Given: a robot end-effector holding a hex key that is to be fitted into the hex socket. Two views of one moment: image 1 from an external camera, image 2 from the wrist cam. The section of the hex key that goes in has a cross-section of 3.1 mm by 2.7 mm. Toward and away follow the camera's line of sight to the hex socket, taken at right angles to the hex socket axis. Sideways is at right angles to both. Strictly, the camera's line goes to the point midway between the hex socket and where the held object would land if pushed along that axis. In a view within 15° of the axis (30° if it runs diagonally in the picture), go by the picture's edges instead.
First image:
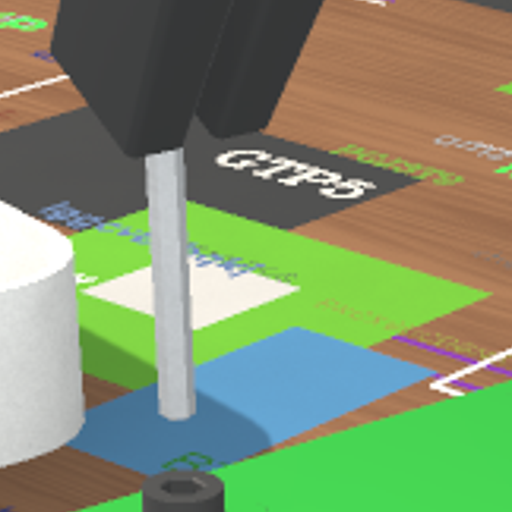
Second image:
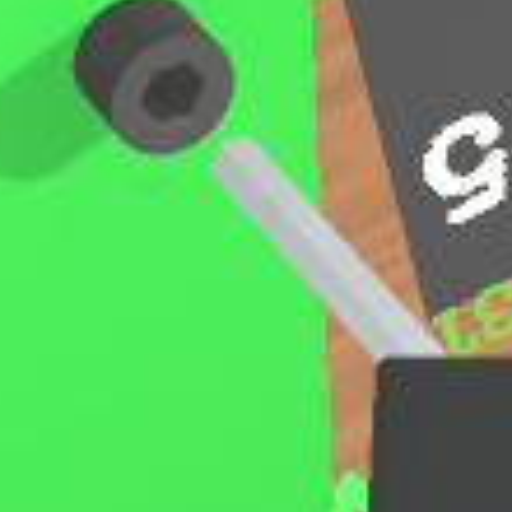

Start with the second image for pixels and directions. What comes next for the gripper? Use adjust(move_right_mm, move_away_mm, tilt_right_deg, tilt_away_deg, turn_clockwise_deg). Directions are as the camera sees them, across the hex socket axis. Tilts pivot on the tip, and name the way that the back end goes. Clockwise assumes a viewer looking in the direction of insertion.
adjust(-0.2, -0.1, 0, 0, 0)
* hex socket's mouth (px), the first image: (182, 485)
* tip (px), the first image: (177, 414)
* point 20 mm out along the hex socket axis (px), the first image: (172, 273)
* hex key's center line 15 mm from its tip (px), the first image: (169, 252)
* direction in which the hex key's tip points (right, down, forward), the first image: [-0.04, 0.87, 0.49]
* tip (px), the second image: (234, 159)
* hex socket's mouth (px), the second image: (173, 95)
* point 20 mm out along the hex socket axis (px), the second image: (351, 295)
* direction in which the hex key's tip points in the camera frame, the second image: [-0.50, -0.56, 0.66]
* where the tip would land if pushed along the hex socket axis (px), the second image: (176, 94)
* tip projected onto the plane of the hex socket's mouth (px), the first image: (181, 485)
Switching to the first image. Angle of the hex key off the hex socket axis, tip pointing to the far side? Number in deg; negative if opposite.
0
